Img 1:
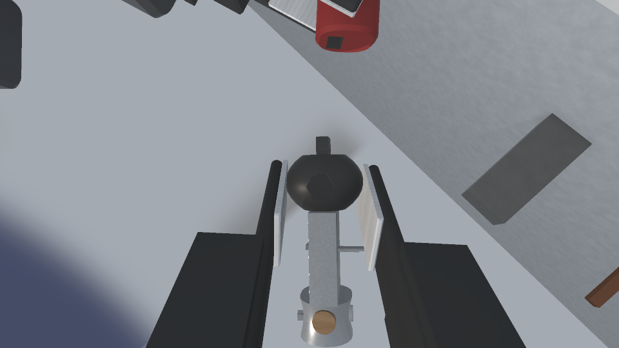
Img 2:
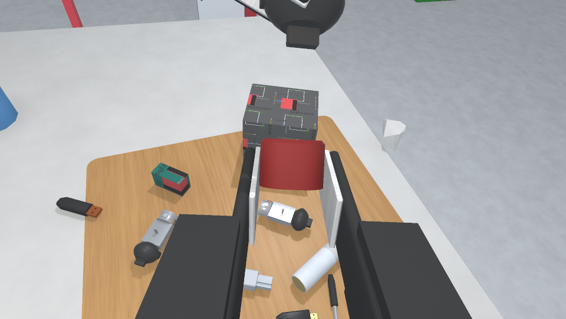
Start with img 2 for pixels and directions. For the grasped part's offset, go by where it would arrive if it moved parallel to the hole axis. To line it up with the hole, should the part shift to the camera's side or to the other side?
the other side

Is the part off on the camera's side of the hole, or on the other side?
the camera's side

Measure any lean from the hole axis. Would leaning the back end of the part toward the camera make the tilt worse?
No
